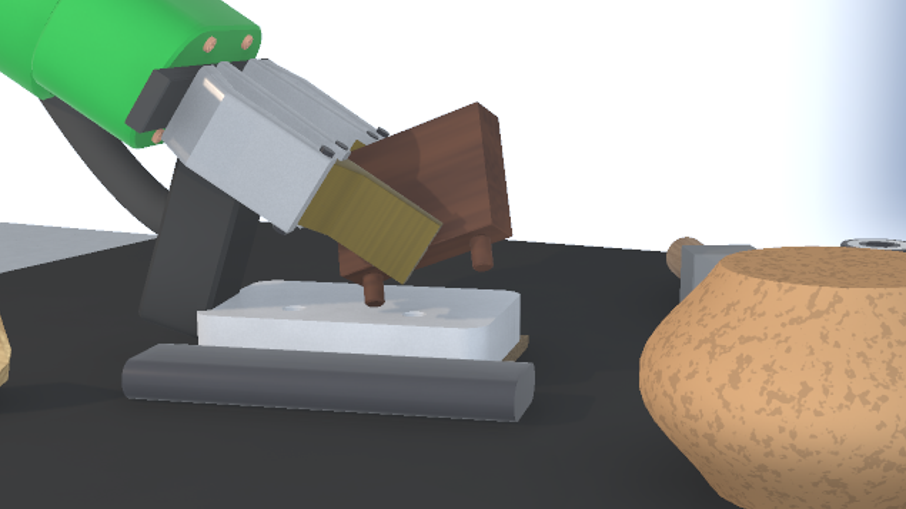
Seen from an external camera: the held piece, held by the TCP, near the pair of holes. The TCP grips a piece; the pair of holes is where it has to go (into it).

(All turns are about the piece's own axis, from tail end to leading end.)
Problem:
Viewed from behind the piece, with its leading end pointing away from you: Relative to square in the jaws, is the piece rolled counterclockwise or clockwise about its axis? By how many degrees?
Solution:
15 degrees clockwise

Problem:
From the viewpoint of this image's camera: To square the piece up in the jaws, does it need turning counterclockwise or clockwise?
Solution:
clockwise

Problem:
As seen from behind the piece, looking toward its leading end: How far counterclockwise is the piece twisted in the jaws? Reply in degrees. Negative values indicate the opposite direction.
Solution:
-15

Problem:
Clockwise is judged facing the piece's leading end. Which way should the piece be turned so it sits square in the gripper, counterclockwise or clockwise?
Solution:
clockwise
